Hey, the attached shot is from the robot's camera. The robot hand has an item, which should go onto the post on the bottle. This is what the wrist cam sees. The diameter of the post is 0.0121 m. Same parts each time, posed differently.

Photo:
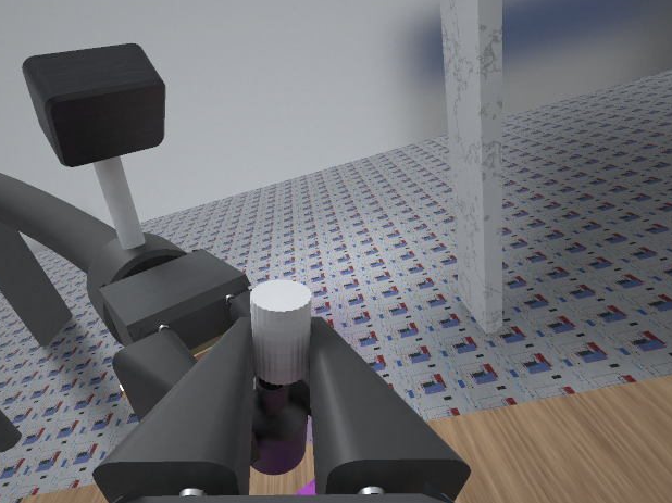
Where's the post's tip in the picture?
(272, 379)
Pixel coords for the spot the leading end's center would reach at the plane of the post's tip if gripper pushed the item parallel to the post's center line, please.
(281, 379)
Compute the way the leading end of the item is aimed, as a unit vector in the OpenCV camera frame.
[0.00, 0.83, 0.56]

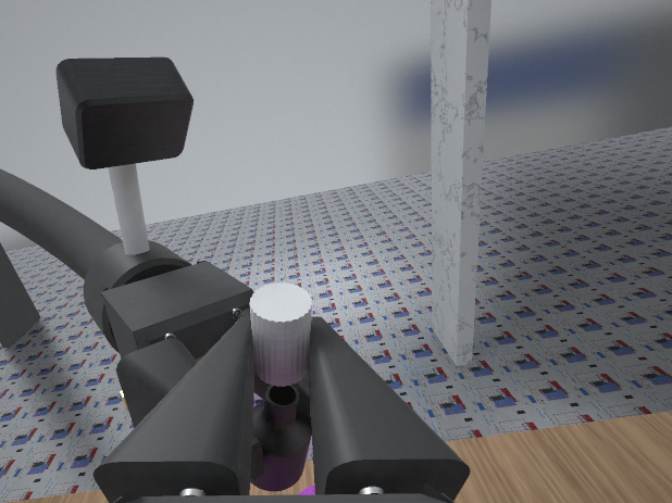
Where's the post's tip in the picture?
(282, 394)
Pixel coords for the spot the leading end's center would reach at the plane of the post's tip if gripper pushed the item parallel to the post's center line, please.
(278, 388)
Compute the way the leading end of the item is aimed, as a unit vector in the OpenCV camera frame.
[0.00, 0.76, 0.66]
